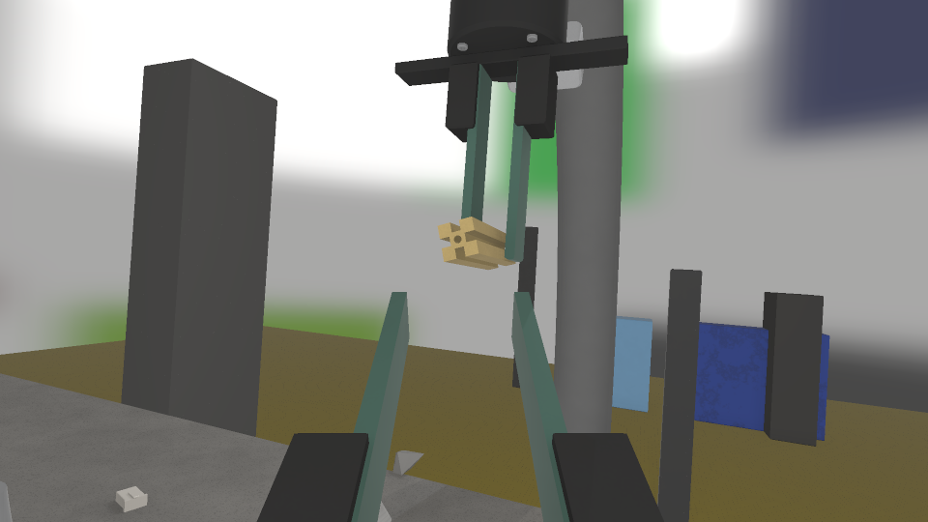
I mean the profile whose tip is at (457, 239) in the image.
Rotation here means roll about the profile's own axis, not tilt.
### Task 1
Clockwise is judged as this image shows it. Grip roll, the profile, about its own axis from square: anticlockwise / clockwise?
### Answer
Anticlockwise

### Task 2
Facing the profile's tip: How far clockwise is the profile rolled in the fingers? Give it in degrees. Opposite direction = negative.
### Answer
-16
